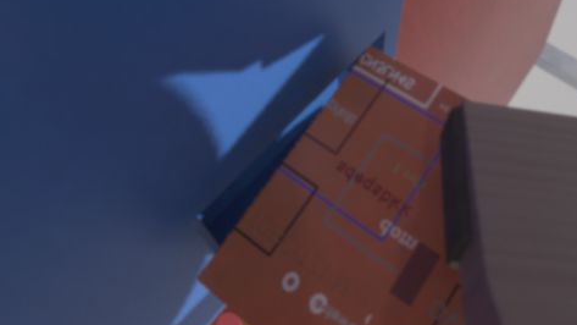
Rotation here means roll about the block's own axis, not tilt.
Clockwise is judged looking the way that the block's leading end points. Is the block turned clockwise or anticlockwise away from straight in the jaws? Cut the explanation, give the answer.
anticlockwise
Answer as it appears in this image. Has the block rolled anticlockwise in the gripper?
yes
